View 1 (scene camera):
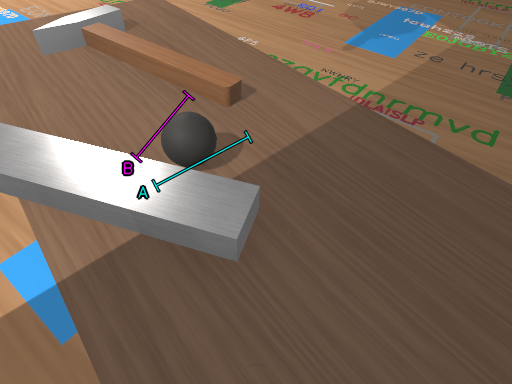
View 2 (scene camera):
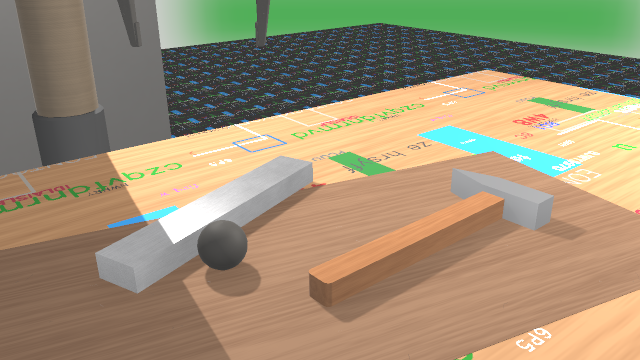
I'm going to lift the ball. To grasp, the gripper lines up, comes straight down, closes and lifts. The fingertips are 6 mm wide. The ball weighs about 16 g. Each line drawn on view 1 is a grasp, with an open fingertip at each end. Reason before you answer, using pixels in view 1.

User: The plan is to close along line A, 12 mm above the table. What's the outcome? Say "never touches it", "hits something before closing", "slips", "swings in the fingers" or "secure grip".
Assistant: Open fingertips: [155, 185] and [248, 136]
Way in: a finger hits the steel bar at [155, 178].
Answer: hits something before closing
